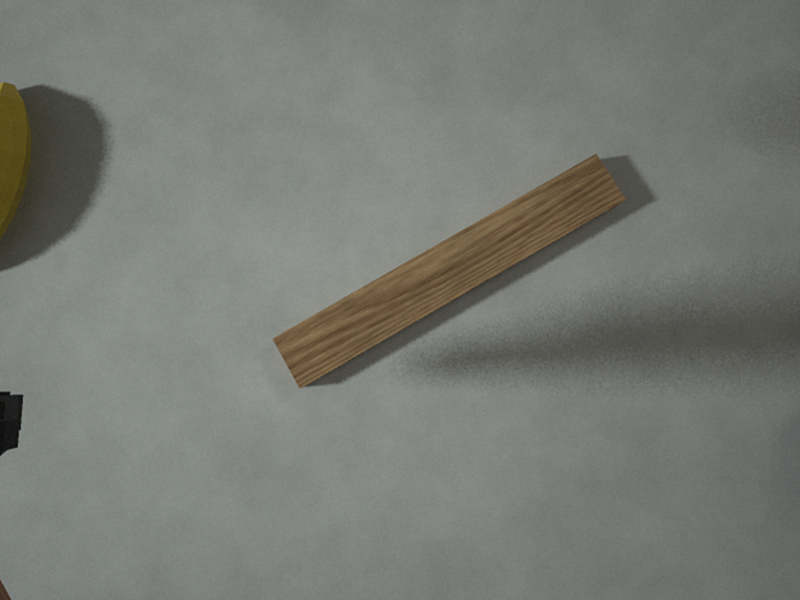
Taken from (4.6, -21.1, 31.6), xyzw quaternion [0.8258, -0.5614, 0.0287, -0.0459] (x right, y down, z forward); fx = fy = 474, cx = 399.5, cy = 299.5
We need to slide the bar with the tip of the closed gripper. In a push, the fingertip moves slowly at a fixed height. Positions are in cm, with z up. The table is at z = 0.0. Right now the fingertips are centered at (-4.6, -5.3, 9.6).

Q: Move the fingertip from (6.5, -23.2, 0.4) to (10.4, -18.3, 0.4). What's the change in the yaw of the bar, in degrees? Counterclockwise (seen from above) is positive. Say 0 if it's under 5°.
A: -26
